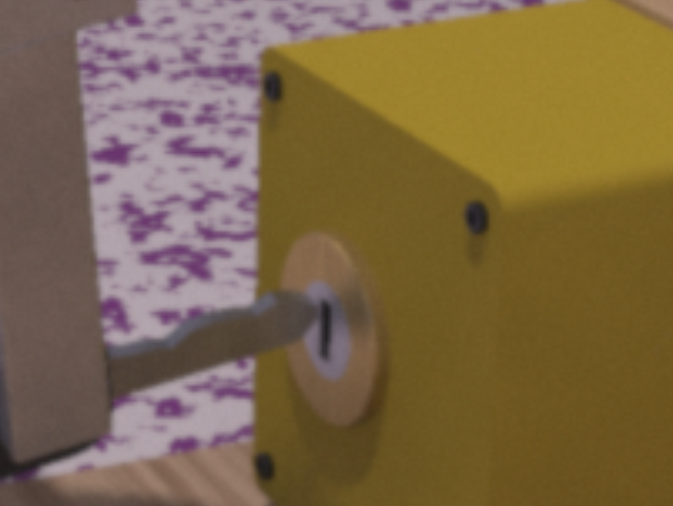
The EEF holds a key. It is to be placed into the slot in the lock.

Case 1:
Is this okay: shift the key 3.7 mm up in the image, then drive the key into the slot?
No. That move goes the wrong way. Tilt the key's back end 6.4° up in the image and 8.4° towards the camera, pivoting on its tip. Twist it 12.7° counterclockwise, as seen from its back end. Move the key 3.7 mm down in the image. Then slide it straight in.
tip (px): (313, 307)
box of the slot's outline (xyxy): [319, 296, 332, 364]
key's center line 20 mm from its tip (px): (188, 346)
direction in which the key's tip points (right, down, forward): [0.92, -0.29, 0.25]
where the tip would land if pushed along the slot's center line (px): (322, 305)
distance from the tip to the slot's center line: 3.8 mm
